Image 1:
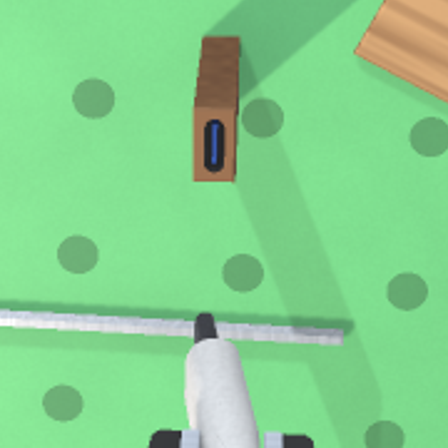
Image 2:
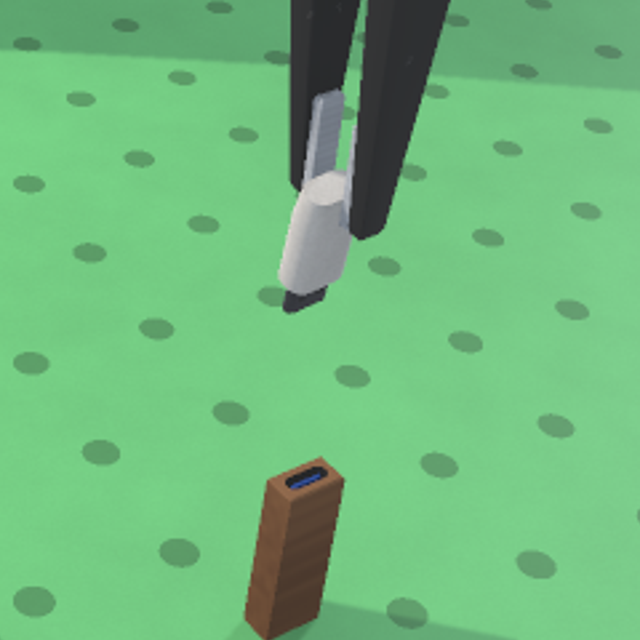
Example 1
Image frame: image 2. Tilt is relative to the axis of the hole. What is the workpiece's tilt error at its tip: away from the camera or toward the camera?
The tip is off by 12.0° away from the camera.

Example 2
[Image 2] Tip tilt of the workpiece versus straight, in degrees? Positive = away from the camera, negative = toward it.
+12.0°

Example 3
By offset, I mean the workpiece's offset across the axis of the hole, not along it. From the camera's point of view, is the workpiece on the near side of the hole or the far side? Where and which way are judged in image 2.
The near side.

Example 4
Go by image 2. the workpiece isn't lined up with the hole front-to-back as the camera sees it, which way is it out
forward, toward the camera

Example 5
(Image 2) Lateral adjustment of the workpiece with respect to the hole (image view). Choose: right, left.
Right

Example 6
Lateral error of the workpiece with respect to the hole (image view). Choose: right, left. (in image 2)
Left

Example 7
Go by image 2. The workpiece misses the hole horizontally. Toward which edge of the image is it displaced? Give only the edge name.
left

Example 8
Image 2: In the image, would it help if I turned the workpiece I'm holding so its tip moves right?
Yes

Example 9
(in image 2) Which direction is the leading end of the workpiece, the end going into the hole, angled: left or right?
left
